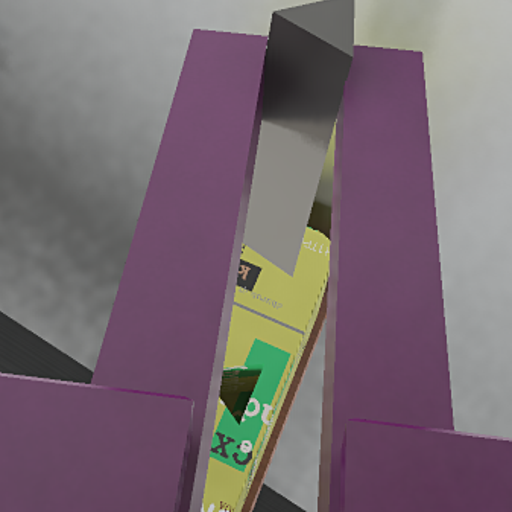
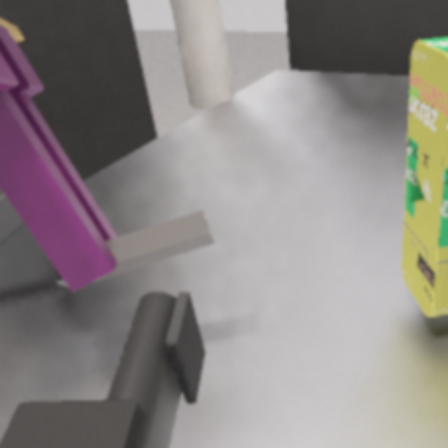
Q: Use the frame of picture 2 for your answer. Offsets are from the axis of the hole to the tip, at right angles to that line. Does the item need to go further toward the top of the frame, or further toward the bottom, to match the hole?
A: Further toward the top

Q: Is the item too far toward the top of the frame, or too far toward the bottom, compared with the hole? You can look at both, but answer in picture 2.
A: Too far toward the bottom

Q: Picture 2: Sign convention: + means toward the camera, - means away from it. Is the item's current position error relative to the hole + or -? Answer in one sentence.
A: The error is -.

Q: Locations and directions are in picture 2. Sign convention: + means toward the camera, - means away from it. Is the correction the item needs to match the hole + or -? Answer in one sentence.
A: The correction is +.

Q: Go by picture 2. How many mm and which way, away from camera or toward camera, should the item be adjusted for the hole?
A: 5.9 mm toward the camera.

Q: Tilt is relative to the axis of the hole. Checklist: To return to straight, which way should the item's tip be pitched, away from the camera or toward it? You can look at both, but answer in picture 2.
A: The tip should be pitched 5° away from the camera.

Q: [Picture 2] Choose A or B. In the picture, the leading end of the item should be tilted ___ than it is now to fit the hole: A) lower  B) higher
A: A

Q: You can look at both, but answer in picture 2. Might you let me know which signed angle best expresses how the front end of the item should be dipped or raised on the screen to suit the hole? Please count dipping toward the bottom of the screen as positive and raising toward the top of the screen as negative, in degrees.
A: +9°
